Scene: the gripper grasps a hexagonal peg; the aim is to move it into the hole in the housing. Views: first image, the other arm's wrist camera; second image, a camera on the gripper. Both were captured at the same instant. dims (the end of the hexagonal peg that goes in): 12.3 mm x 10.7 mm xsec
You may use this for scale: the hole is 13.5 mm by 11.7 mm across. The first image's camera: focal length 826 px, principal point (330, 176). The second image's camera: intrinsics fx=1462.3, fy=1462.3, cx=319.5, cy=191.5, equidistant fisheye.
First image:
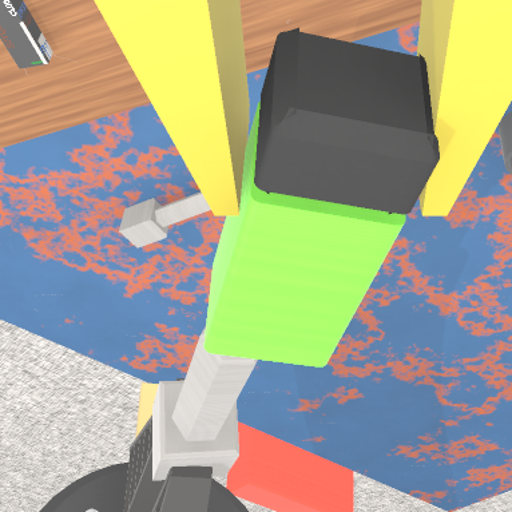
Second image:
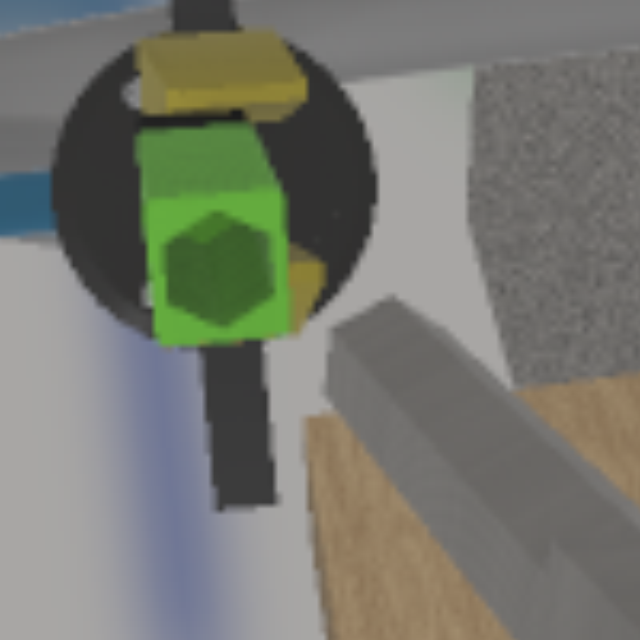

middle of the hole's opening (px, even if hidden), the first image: (268, 312)
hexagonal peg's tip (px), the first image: (236, 333)
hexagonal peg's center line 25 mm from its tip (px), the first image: (216, 379)
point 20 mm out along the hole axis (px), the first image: (242, 378)
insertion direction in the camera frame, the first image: [0.26, -0.63, -0.73]
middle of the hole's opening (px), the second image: (219, 270)
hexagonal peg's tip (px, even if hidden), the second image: (381, 358)
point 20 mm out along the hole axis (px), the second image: (236, 335)
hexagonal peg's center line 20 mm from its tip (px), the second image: (463, 446)
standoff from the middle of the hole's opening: 28.2 mm
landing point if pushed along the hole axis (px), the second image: (333, 262)
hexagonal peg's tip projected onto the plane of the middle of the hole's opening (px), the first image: (270, 240)
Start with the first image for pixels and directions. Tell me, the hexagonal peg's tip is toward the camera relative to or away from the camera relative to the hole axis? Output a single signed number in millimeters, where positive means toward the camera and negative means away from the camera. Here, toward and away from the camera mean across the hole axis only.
-11.9
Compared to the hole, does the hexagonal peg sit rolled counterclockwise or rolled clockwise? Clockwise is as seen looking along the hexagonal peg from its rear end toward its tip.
clockwise
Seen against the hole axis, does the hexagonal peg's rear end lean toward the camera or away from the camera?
away
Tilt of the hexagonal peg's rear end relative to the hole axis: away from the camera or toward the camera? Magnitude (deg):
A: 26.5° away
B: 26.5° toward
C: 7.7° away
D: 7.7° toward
C
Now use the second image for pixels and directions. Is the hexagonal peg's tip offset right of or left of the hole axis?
right
